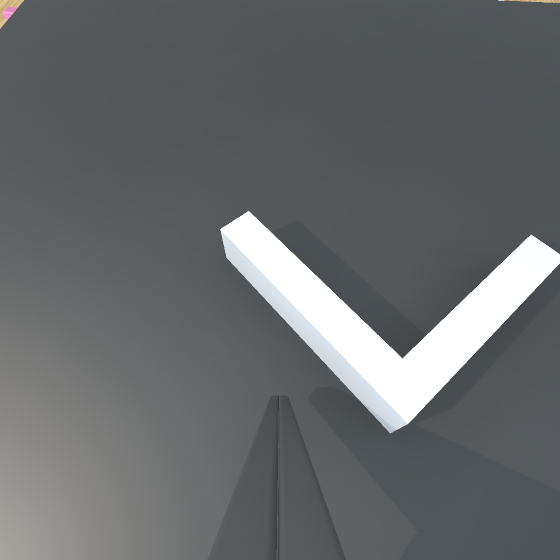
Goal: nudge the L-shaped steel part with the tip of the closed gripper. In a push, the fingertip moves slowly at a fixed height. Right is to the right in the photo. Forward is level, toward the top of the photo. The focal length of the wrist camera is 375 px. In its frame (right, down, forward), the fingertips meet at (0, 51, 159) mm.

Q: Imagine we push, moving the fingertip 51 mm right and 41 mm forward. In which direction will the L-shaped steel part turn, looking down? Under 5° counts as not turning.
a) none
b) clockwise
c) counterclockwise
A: a
